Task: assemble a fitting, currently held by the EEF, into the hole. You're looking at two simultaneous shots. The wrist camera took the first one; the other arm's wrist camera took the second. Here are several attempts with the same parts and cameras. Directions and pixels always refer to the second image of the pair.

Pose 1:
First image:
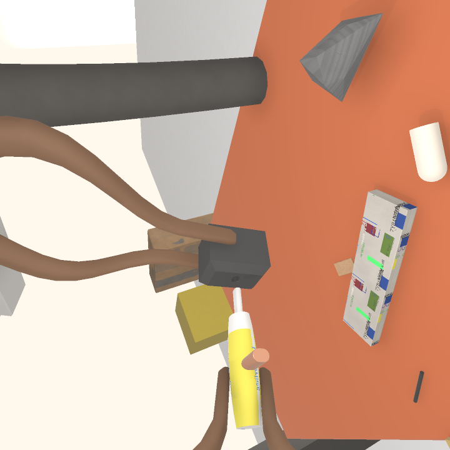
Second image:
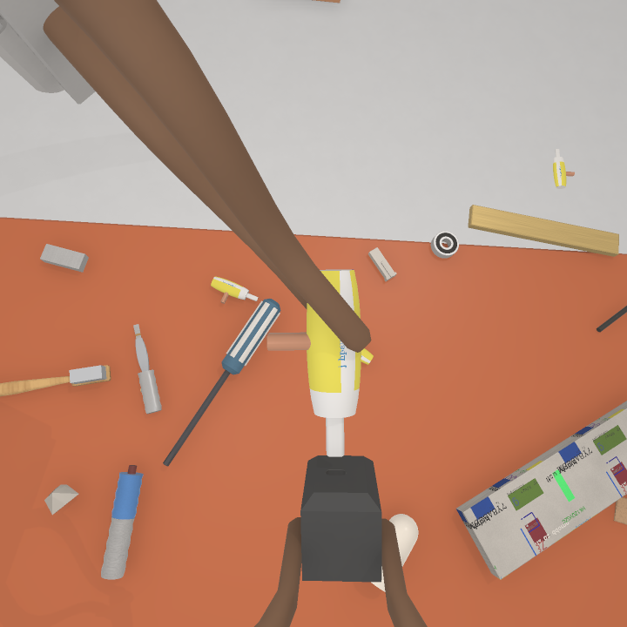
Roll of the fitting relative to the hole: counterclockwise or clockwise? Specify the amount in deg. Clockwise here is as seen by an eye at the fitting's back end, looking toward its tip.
0.0°
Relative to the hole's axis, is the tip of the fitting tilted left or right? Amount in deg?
0.1° right
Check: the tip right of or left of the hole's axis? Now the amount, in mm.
0.0 mm
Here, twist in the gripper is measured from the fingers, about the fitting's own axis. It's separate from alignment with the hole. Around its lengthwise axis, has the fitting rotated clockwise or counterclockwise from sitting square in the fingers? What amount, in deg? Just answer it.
20.1° clockwise
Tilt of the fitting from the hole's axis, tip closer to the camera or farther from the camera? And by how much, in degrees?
0.2° farther
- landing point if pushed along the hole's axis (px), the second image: [335, 472]
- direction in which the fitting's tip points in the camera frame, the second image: [0.02, 0.99, 0.13]

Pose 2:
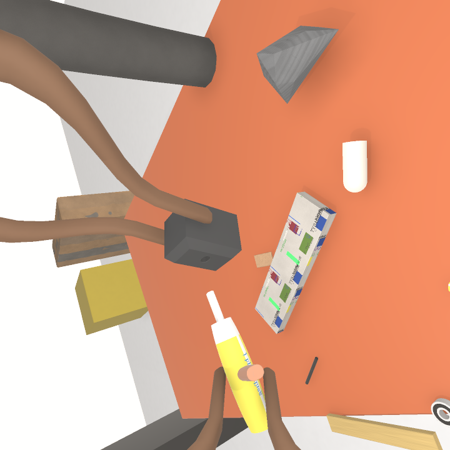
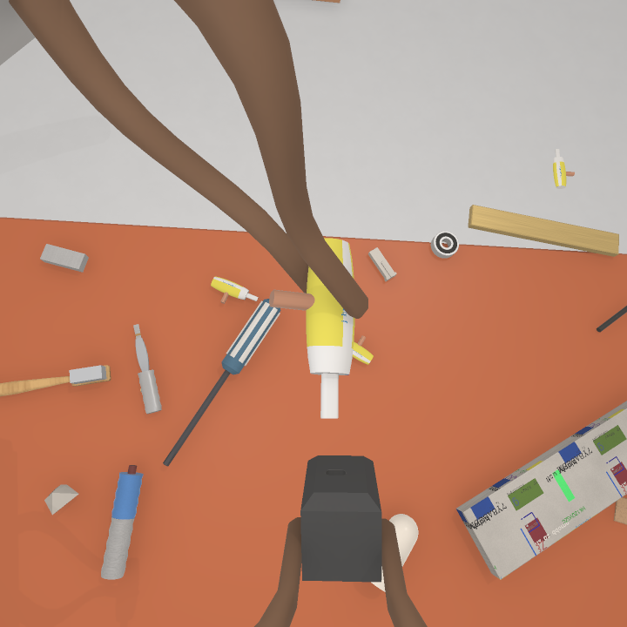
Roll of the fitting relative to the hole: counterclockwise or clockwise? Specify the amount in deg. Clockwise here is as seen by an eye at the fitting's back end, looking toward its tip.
22.8° counterclockwise
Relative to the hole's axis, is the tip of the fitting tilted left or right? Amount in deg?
1.4° left
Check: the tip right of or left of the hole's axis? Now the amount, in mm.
1.1 mm left
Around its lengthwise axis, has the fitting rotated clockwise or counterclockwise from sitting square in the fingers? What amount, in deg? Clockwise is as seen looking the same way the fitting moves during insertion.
17.8° clockwise
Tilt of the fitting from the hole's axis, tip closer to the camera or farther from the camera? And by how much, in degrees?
20.8° closer
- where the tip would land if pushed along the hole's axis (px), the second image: [330, 472]
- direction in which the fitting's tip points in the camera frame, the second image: [-0.02, 0.97, -0.23]

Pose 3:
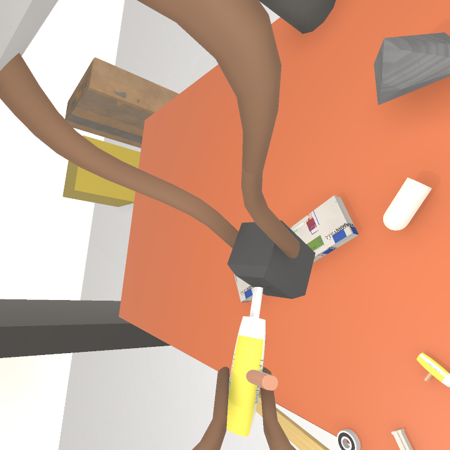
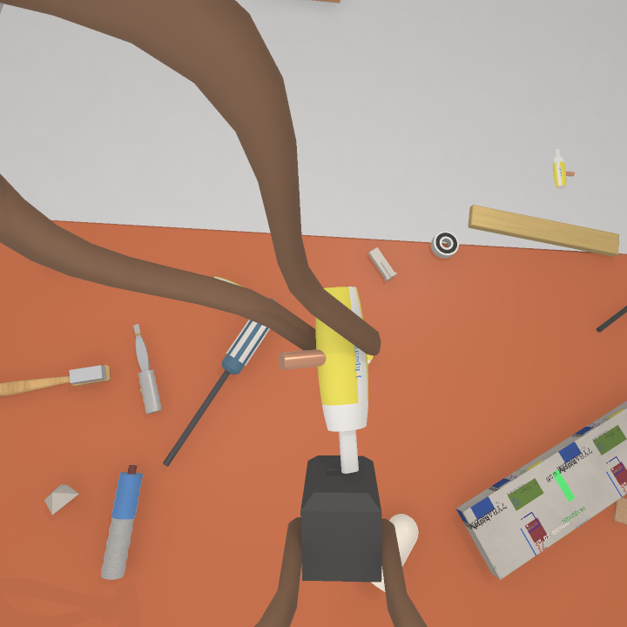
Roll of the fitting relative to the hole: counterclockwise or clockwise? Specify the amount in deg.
23.8° counterclockwise
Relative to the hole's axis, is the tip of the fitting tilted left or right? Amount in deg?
3.5° right
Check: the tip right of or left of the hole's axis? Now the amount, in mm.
2.9 mm right
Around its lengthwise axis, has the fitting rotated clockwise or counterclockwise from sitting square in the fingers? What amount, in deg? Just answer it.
26.7° clockwise
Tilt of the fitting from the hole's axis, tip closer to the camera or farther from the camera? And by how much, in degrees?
9.1° closer
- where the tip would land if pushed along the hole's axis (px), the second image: [350, 472]
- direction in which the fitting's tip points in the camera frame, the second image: [0.07, 1.00, -0.03]

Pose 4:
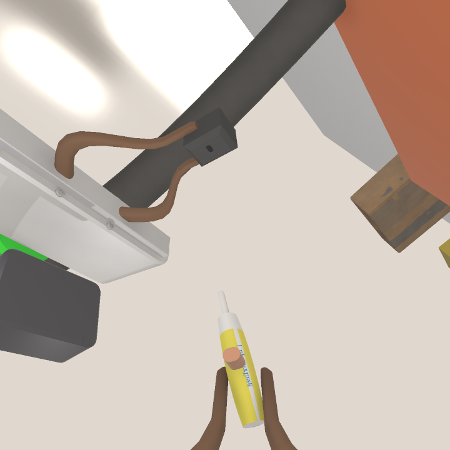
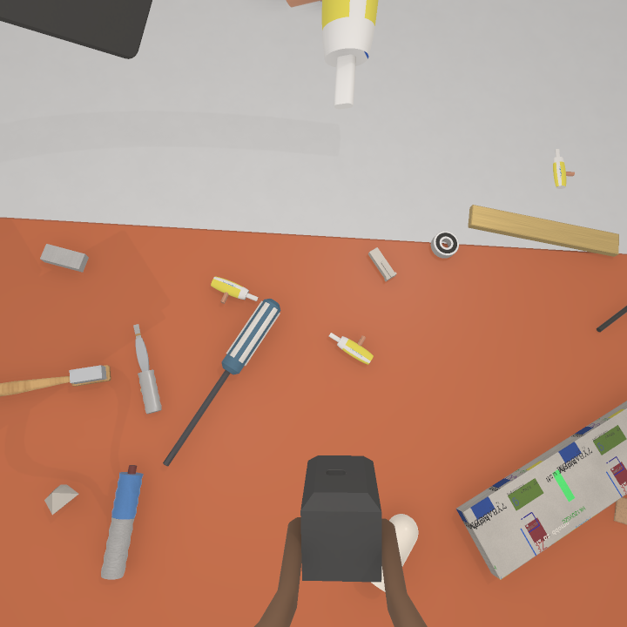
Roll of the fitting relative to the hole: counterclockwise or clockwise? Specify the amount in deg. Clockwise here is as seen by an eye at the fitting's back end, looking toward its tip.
19.9° clockwise
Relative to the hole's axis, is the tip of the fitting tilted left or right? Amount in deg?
4.1° left
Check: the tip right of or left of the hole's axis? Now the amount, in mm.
2.2 mm right
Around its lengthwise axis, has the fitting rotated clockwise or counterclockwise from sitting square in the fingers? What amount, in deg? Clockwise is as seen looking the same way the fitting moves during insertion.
9.0° counterclockwise
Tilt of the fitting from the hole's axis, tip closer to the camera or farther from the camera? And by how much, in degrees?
9.0° closer
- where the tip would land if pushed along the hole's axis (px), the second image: [346, 472]
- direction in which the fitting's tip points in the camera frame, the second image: [-0.06, 1.00, -0.02]

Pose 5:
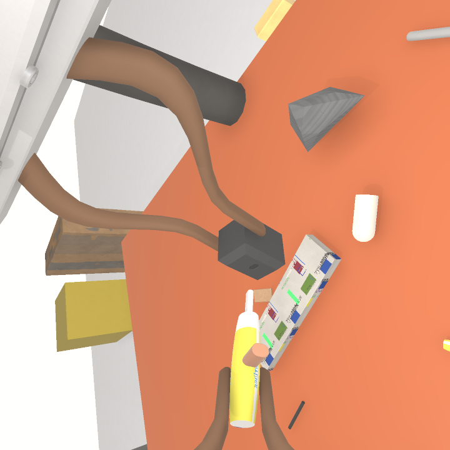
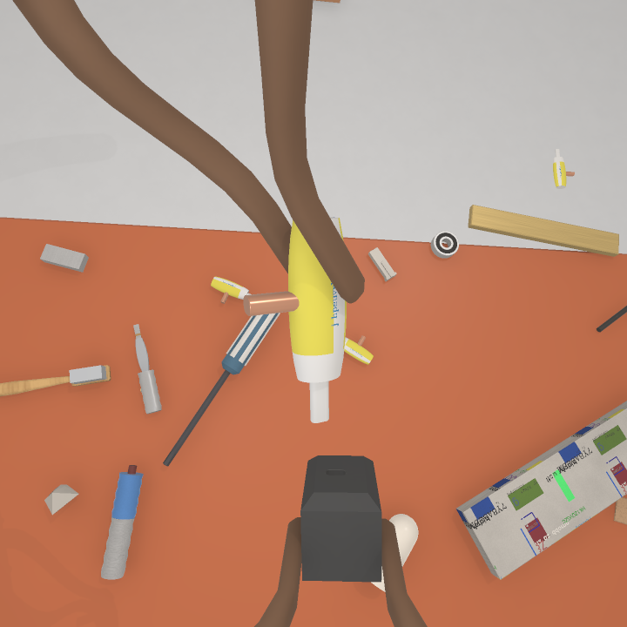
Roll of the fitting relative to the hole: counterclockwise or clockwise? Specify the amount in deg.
26.2° counterclockwise
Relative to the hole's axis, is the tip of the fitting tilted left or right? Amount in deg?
0.1° left
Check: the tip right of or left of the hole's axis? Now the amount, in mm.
2.9 mm left
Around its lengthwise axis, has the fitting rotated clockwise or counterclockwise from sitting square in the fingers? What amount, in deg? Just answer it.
16.8° clockwise
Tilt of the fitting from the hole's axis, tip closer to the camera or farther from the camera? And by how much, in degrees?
6.2° farther
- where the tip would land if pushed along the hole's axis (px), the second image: [320, 485]
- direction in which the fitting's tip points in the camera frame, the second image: [0.02, 0.97, 0.24]

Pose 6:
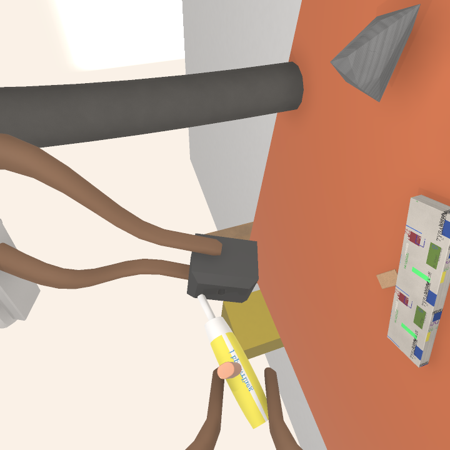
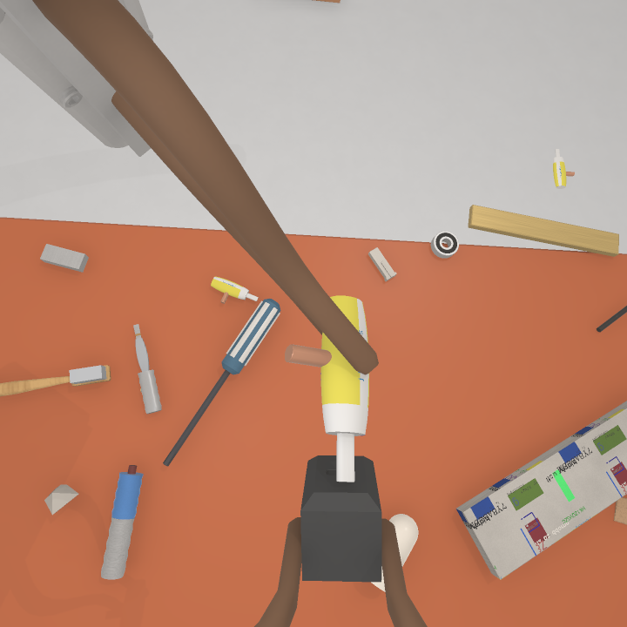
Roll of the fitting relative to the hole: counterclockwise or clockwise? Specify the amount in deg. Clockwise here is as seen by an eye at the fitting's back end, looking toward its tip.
28.8° counterclockwise
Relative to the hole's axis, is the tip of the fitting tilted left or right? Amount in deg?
0.7° left
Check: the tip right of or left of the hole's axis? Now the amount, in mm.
1.9 mm right
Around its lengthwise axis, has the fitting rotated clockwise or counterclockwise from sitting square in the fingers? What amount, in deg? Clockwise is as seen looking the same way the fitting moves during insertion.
13.3° counterclockwise
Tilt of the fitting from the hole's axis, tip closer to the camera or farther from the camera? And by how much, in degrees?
29.6° closer
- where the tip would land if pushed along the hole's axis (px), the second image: [345, 487]
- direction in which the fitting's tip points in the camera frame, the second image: [-0.02, 0.93, -0.37]
